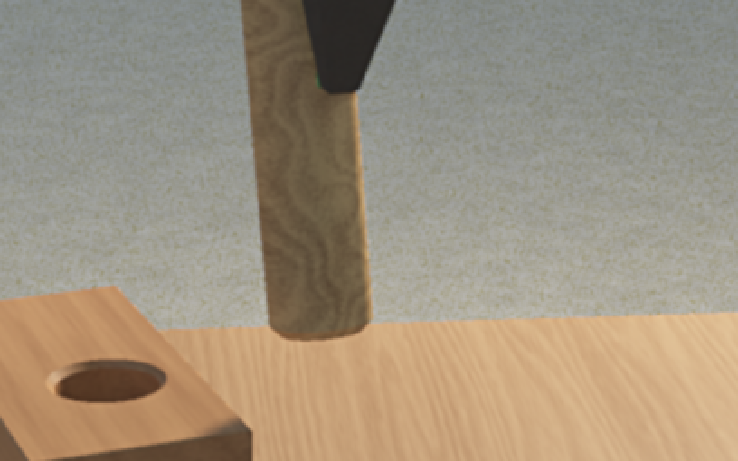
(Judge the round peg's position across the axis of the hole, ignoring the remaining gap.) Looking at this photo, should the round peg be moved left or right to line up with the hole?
It should be moved left.

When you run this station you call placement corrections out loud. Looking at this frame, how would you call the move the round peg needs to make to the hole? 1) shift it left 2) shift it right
1

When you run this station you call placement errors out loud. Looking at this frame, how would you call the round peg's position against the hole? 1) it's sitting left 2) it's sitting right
2

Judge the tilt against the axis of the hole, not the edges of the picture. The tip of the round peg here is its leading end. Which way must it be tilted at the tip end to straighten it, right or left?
left

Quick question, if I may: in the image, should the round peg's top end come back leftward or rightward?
It should come back 4° rightward.

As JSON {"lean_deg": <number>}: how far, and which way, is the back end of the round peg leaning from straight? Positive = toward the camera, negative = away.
{"lean_deg": -9}

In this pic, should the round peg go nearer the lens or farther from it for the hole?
Farther

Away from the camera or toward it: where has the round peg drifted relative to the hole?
Toward it
